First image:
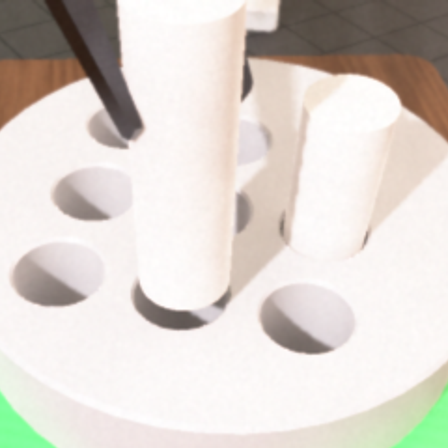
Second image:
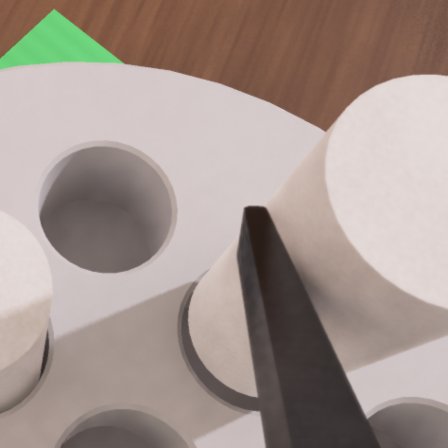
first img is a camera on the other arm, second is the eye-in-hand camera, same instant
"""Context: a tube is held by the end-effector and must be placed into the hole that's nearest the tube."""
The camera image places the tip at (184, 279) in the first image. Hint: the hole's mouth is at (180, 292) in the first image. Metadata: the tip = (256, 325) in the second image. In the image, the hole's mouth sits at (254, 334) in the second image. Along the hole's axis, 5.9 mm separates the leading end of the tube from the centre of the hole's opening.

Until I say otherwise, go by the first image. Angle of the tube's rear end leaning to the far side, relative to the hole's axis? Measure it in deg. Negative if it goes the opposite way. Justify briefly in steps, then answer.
If it were straight, the tube would be seen about 45° from end-on
It's seen about 46° from end-on
Its rear end leans 46 - 45 = 1° to the far side, so its tip points to the near side
Answer: 1

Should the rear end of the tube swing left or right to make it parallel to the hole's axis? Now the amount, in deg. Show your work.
Tip at (184, 279)
50 mm back along its center line: (183, 135)
If it were straight, that would be at (185, 137)
The difference has a component of 1.7 px left
At about 3.88 px/mm, that's 1.7 / 3.88 = 0.4 mm
Its rear end leans asin(0.4 / 50) = 0° that way
Answer: 0°

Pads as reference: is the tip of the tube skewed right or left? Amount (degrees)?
0°

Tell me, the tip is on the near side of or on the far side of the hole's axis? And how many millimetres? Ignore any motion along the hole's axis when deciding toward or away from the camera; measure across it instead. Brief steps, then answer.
The first image: tip at (184, 279), hole at (180, 292)
The second image: tip at (256, 325), hole at (254, 334)
Let g be the gap along the axis, d the offset away from the first image's camera, and s the offset to the right in the first image
s ≈ 1.2 mm
In the first image it looks 4.1 mm out along the axis: 0.7 g + 0.72 d = 4.1
In the second image it looks 1.4 mm out along the axis: 0.32 g - 0.85 d - 0.41 s = 1.4
Solving: g = 5.9 mm, d = 0.0 mm
Answer: 0.0 mm
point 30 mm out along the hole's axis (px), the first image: (180, 218)
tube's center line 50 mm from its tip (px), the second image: (343, 264)
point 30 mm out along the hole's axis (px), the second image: (298, 302)
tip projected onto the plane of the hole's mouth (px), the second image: (249, 331)
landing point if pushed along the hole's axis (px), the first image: (184, 292)

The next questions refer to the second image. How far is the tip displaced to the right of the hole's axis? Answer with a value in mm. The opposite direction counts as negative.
-1.0

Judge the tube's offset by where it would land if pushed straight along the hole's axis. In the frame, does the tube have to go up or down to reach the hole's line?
It has to go down in the frame.

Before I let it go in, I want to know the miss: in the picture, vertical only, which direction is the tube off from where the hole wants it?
Up
